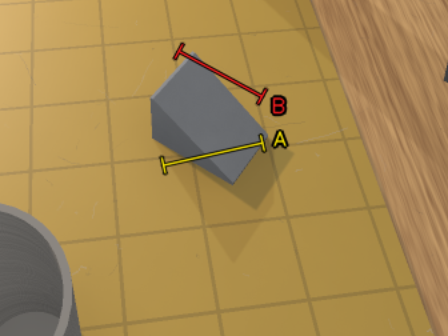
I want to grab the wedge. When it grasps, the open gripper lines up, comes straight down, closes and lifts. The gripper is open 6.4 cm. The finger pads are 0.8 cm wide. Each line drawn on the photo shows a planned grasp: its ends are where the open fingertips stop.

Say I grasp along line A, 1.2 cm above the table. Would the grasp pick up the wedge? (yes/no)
no
